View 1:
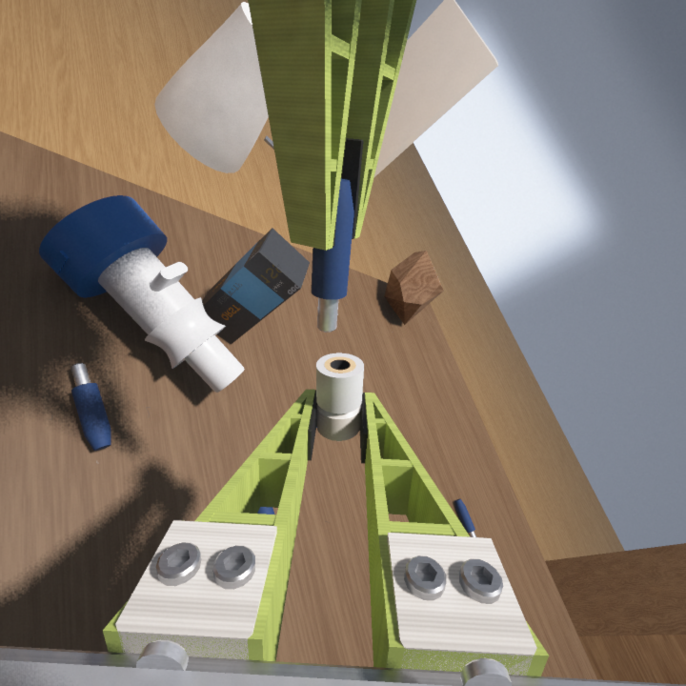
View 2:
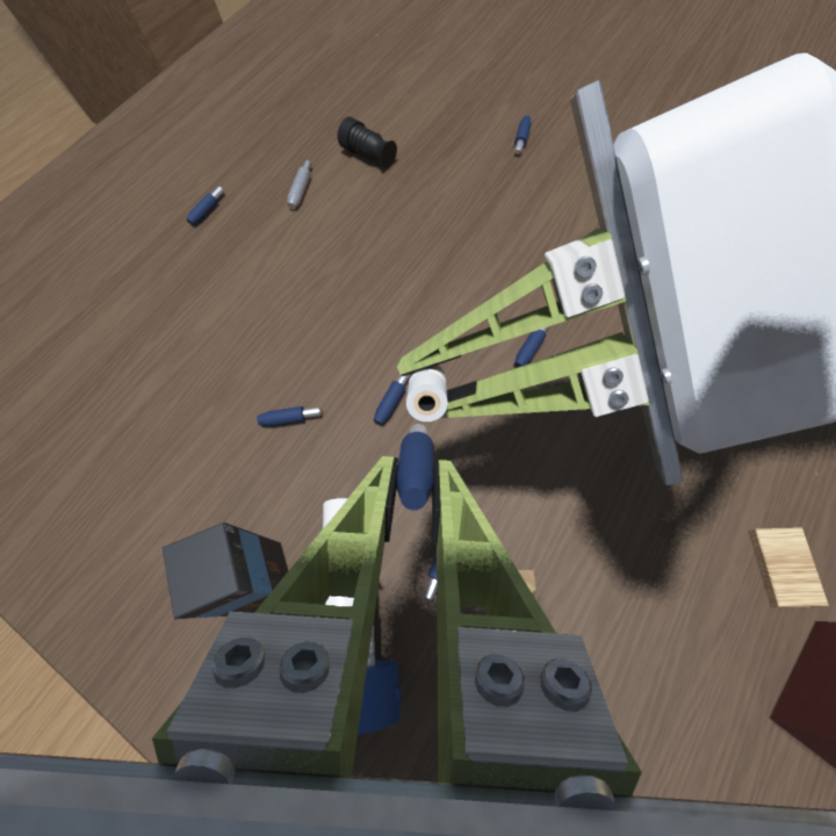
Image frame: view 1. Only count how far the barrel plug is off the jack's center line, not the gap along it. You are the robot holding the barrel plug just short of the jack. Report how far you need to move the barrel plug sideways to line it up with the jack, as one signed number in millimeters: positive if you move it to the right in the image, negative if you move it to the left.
+4 mm

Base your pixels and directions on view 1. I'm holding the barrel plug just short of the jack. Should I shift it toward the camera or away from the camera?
I should shift it toward the camera.

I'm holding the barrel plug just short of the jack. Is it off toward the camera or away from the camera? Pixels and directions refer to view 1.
It's off away from the camera.

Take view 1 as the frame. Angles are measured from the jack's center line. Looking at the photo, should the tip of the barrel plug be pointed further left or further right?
It should be pointed further right.

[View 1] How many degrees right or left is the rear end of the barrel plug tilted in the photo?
3° right.

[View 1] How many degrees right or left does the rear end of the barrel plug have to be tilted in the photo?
3° left.
